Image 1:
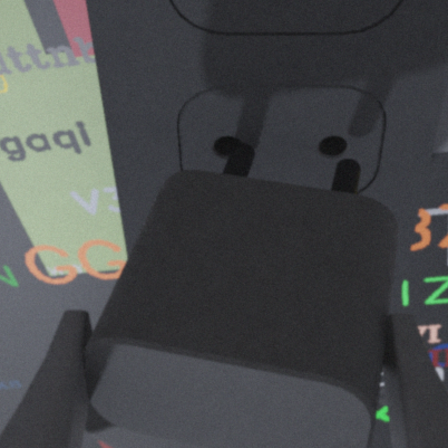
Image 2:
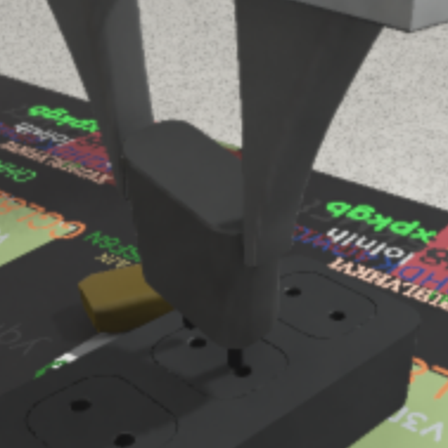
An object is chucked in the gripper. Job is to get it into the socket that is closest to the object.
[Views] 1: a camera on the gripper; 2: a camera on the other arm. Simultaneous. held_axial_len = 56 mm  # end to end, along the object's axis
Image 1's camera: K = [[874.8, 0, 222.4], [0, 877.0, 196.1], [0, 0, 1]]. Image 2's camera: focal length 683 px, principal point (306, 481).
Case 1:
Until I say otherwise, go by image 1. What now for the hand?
Swing the object's back end 11.6° right and 9.7° farther from the camera, pivoting on its tip. Shift the object 2.7 mm left. Then push it straight in.

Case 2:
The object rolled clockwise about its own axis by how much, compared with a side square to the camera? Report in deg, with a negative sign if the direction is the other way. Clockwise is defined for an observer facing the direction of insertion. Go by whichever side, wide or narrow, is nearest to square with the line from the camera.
-9.4
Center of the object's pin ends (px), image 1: (295, 158)
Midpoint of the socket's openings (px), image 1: (280, 147)
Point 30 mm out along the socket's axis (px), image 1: (285, 281)
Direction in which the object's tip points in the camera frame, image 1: [0.23, -0.61, 0.76]
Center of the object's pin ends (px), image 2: (213, 344)
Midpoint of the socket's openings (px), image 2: (219, 356)
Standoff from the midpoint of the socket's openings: 2.6 mm
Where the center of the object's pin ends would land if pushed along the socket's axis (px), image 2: (213, 351)
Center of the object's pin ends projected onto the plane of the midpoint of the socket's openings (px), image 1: (295, 148)

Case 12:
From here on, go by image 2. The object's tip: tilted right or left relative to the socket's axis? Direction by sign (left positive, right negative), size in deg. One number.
0.8
